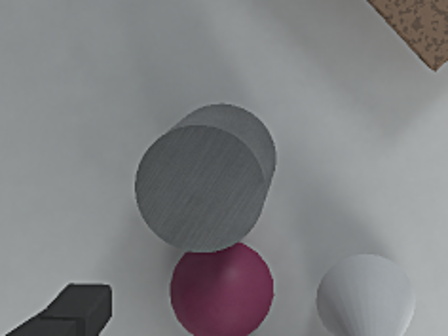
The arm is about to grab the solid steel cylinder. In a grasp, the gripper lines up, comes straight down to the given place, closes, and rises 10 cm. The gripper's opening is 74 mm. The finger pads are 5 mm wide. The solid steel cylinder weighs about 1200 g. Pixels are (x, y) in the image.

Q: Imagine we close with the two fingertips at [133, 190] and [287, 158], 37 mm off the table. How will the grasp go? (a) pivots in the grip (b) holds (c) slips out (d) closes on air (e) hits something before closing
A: b
